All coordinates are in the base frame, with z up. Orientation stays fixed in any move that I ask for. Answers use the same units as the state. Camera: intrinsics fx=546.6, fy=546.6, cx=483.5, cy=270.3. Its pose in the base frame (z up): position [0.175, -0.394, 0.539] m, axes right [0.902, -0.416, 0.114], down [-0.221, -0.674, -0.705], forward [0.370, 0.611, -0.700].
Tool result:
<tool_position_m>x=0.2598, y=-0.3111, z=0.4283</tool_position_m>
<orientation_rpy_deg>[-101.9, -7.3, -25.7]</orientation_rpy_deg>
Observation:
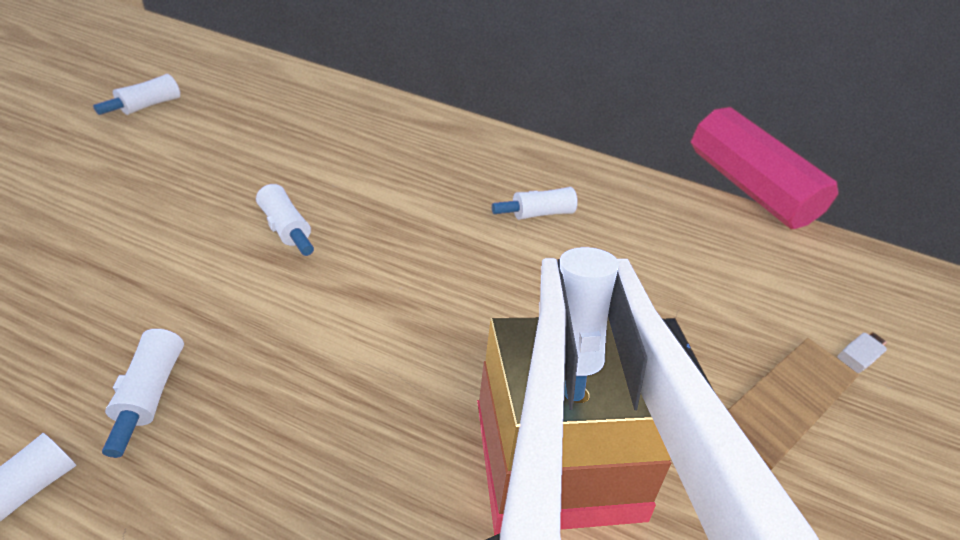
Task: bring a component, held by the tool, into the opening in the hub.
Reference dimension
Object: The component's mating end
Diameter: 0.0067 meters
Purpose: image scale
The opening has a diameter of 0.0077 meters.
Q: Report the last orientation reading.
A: [-101.9, -7.3, -25.7]

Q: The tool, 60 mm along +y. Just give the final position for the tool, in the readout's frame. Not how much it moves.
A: x=0.2598, y=-0.2511, z=0.4283

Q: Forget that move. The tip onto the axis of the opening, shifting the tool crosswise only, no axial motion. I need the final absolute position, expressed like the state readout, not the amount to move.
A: x=0.2618, y=-0.3104, z=0.4281
